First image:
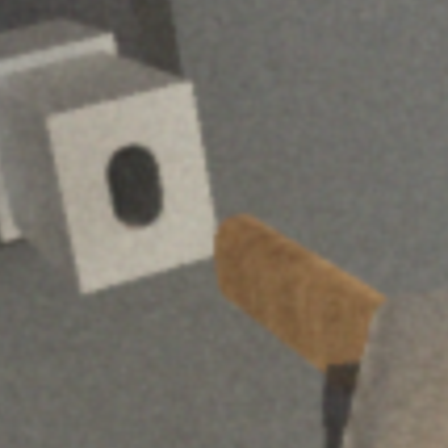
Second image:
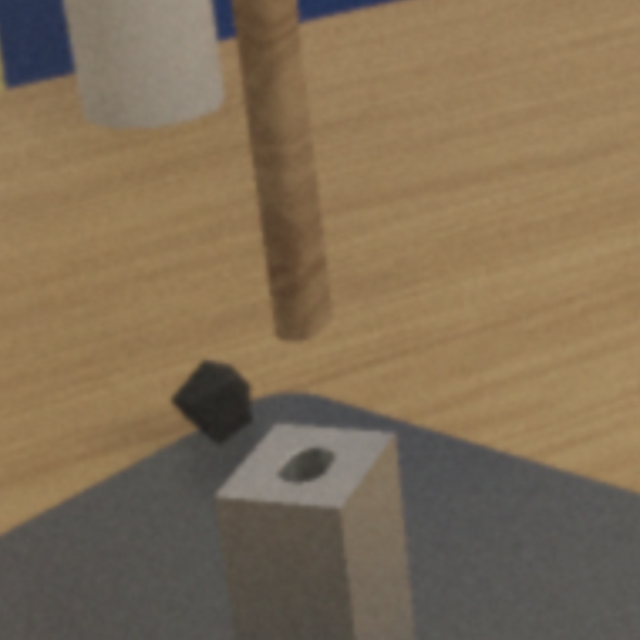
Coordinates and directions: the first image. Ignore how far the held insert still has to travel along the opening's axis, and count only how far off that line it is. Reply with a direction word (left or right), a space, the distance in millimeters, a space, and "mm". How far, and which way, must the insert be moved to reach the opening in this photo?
left 5 mm
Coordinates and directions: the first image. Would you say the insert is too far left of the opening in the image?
No
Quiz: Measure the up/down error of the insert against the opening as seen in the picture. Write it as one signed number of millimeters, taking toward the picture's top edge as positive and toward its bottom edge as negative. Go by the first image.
-4 mm
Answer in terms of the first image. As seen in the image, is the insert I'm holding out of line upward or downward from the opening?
downward
